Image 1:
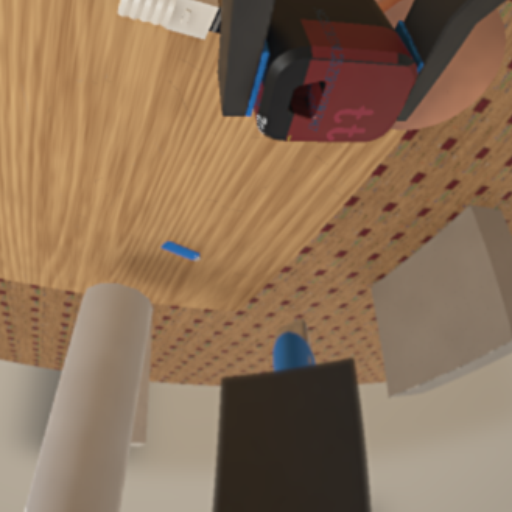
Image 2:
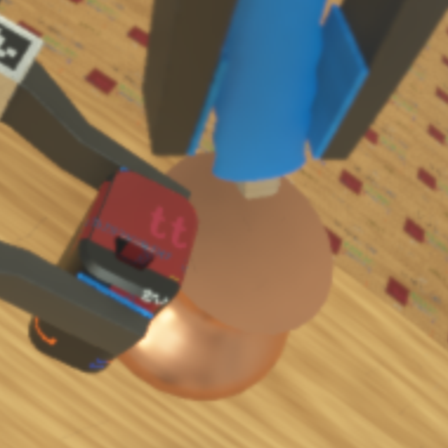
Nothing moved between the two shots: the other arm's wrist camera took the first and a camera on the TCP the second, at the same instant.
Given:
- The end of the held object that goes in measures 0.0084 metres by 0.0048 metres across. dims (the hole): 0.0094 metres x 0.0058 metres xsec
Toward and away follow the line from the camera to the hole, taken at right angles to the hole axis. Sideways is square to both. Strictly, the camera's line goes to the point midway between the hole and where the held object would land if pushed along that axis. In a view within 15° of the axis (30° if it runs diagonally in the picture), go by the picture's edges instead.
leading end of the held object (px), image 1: (292, 335)
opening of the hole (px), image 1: (306, 101)
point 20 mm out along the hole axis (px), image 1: (333, 191)
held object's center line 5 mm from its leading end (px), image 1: (294, 361)
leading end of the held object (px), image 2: (257, 187)
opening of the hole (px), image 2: (133, 253)
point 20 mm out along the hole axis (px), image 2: (172, 200)
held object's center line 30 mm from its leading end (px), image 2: (267, 51)
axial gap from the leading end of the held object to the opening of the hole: 0.0397 m
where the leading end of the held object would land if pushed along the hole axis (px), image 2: (160, 298)
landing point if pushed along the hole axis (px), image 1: (260, 132)

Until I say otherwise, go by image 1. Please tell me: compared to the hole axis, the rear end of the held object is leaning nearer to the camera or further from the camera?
nearer

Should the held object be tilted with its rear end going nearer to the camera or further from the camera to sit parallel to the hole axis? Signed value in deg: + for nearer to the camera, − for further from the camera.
-26

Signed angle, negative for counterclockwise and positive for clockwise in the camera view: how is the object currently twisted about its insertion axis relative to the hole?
-22°

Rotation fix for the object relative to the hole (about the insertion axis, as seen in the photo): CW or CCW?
CW

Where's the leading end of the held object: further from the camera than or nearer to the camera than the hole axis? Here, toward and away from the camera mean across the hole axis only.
further
